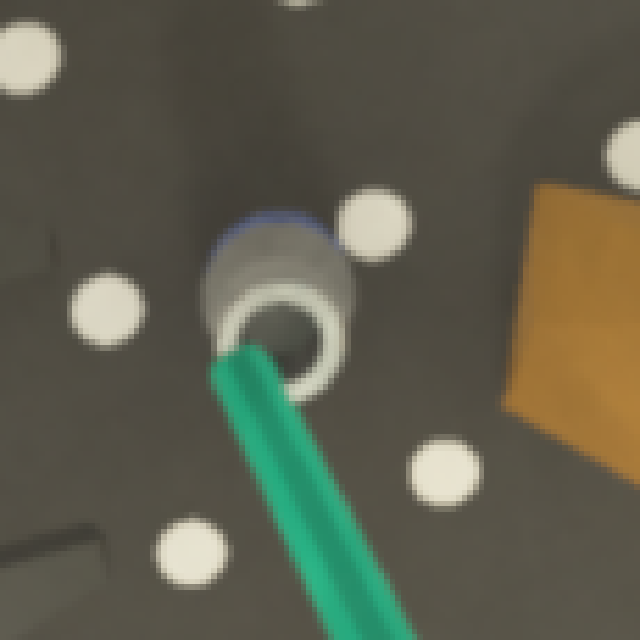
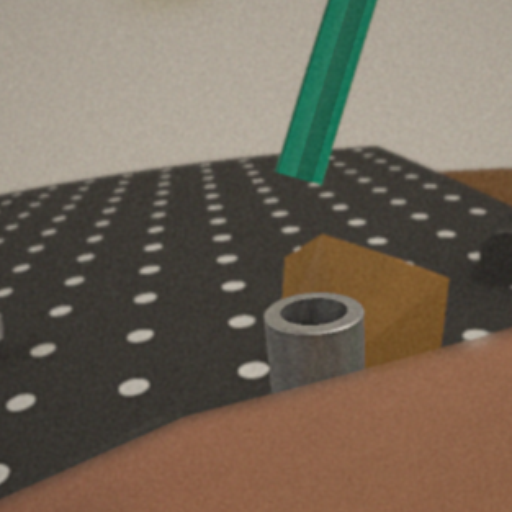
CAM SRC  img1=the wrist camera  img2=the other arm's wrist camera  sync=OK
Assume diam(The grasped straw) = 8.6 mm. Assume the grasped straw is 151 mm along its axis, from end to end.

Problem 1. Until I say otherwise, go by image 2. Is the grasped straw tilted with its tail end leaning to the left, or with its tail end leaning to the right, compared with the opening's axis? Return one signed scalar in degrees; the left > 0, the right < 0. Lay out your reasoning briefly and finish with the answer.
Tip at [298, 178]
30 mm back along its center line: [346, 20]
If it were straight, that would be at [286, 7]
The difference has a component of 60.3 px to the right
At about 5.84 px/mm, that's 60.3 / 5.84 = 10.3 mm
Its tail end leans asin(10.3 / 30) = 20° that way, so its tip points to the left
Answer: -20
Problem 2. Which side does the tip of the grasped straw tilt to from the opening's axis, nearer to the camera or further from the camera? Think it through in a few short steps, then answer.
If it were straight, the grasped straw would be seen about 79° from end-on
It's seen about 91° from end-on
Its tail end leans 91 - 79 = 12° further from the camera, so its tip points nearer to the camera
Answer: nearer
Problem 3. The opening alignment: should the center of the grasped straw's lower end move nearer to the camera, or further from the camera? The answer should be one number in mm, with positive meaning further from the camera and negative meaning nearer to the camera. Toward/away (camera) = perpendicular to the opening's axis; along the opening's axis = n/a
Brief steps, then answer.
Tip at [298, 178], opening at [313, 311]
Gap along the axis ≈ 27.9 mm
Pushed straight in, it lands at [307, 322]
Its miss has a component of 11.4 px nearer to the camera
Scale that way ≈ 2.1 px/mm
Offset = 11.4 / 2.1 = 5.4 mm
Answer: 5.4
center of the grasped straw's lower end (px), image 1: [241, 371]
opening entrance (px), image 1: [280, 343]
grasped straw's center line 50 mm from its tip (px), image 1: [337, 567]
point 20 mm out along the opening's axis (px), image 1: [281, 365]
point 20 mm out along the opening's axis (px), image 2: [307, 213]
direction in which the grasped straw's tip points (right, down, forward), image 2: [-0.28, 0.93, 0.24]
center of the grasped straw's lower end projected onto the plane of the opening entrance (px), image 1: [244, 340]
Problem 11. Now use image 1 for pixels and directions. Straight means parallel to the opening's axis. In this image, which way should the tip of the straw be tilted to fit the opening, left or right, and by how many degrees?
Right, 12 degrees
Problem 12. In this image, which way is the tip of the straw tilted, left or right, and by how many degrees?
Left, 12 degrees
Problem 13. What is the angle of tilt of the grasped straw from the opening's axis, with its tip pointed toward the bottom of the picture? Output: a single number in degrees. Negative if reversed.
-20
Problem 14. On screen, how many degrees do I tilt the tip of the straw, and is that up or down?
20°, down
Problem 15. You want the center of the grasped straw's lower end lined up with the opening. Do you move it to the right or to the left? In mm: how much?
right, 5.5 mm
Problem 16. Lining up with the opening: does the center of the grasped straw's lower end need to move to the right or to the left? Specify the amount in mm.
right, 5.5 mm
